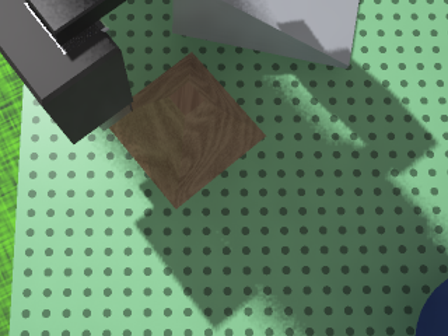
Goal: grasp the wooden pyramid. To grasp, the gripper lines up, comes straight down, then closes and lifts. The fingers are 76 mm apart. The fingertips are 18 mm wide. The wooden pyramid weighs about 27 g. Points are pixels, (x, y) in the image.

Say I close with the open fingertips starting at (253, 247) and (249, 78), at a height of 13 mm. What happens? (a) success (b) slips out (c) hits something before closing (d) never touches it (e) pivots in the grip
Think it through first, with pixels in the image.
Way in: clear.
The fingers overlap it by 8 mm from their tips.
They meet a corner or a slope.
That's too steep for friction to hold.
Answer: b
